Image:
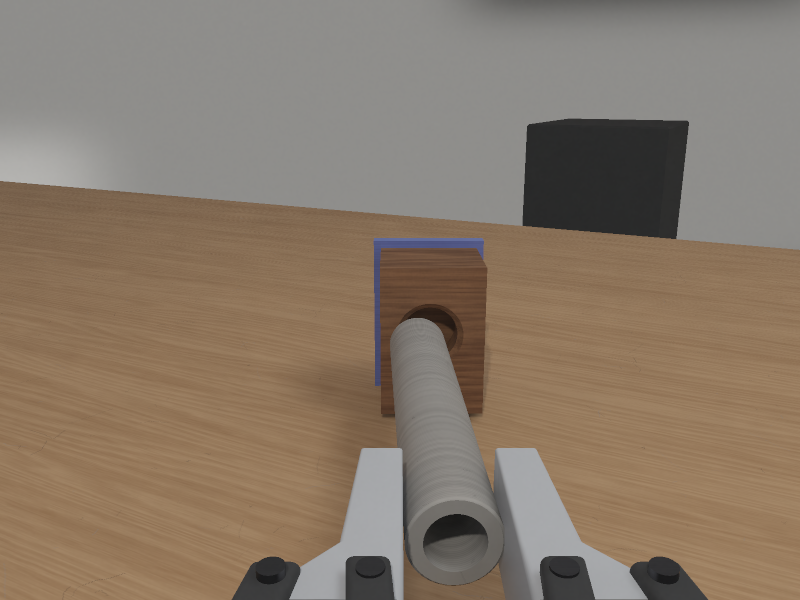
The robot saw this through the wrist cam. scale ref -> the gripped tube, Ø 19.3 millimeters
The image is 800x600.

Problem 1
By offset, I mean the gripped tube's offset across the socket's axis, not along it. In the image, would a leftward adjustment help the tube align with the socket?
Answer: No
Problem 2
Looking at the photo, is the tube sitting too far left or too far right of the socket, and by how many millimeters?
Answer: Too far left, 5 mm
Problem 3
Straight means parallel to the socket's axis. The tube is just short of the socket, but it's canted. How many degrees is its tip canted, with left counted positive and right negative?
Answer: +2°
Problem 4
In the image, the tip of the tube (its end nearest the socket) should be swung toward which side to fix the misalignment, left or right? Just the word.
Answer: right
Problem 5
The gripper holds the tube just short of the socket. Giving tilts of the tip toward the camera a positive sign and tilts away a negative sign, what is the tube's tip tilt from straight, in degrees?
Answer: -2°
